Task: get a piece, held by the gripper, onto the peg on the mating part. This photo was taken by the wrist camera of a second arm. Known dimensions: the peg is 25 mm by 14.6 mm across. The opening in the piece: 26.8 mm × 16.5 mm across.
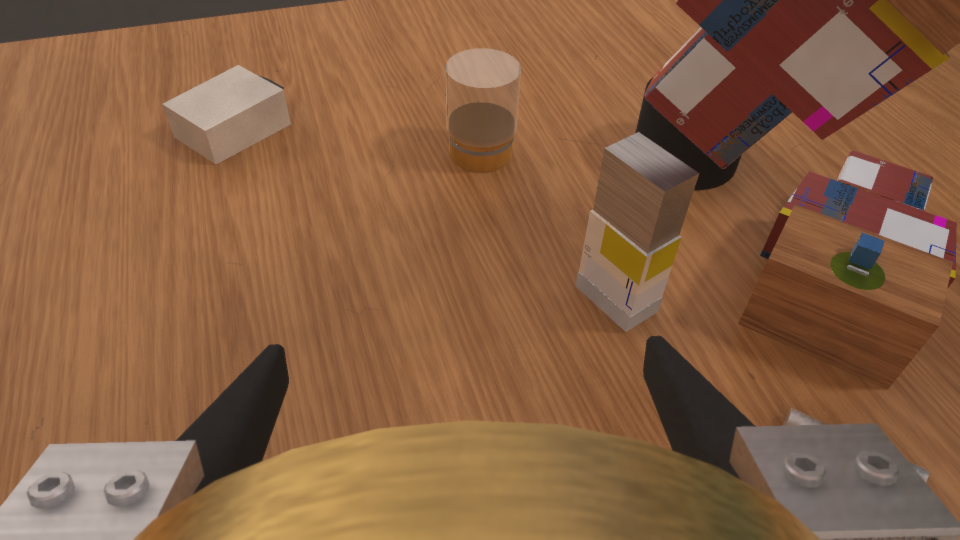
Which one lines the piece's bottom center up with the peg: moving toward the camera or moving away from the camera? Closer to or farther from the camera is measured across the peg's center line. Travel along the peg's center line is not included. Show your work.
Bottom at (687, 121), peg at (651, 160)
Gap along the axis ≈ 12.6 mm
Pushed straight on, it lands at (677, 155)
Its miss has a component of 10.2 px away from the camera
Scale that way ≈ 1.98 px/mm
Offset = 10.2 / 1.98 = 5.2 mm
Answer: toward
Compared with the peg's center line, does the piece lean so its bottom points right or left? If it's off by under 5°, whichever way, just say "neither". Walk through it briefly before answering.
Bottom at (687, 121)
30 mm back along its center line: (772, 42)
If it were straight, that would be at (716, 23)
The difference has a component of 60.9 px right
At about 4.0 px/mm, that's 60.9 / 4.0 = 15.2 mm
Its back end leans asin(15.2 / 30) = 30° that way, so its bottom points left
Answer: left
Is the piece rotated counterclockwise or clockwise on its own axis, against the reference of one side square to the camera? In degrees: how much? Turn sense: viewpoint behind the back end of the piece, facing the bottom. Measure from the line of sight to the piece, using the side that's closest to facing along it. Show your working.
Across its bottom, its midline runs from (648, 85) to (726, 156)
Square to the camera, that would run from (650, 82) to (725, 159)
So it's rolled about 10° counterclockwise
Answer: 10° counterclockwise
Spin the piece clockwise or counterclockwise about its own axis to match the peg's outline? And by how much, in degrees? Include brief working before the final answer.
Across its bottom, its midline runs from (648, 85) to (726, 156)
Matched to the peg, that would run from (657, 81) to (719, 162)
So it's rolled about 29° counterclockwise
Answer: 29° clockwise
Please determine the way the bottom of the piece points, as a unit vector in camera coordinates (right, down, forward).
[-0.55, 0.55, 0.63]
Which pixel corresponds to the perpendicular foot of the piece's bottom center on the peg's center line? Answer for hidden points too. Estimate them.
(660, 125)
